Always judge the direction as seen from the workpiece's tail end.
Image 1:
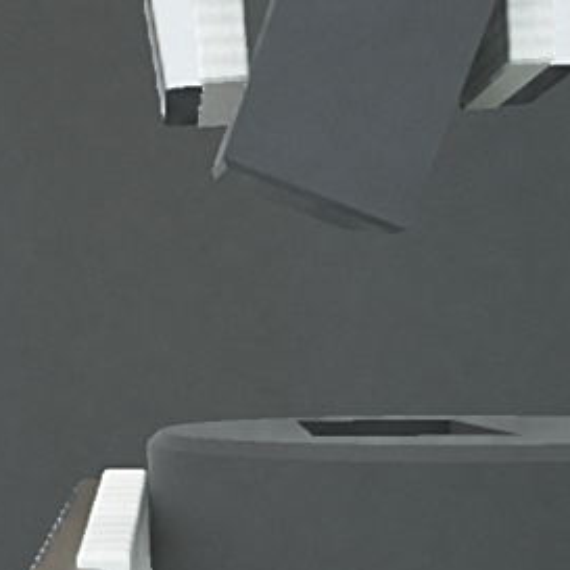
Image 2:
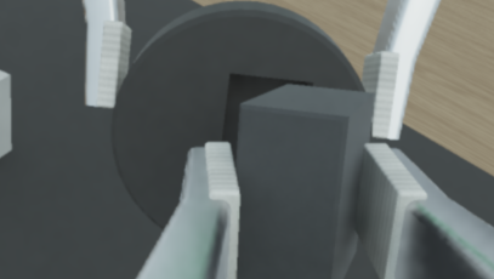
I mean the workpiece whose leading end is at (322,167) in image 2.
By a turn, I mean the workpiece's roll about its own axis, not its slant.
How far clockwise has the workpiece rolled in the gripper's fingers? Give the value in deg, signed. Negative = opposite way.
2.3
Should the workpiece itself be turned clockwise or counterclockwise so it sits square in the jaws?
counterclockwise
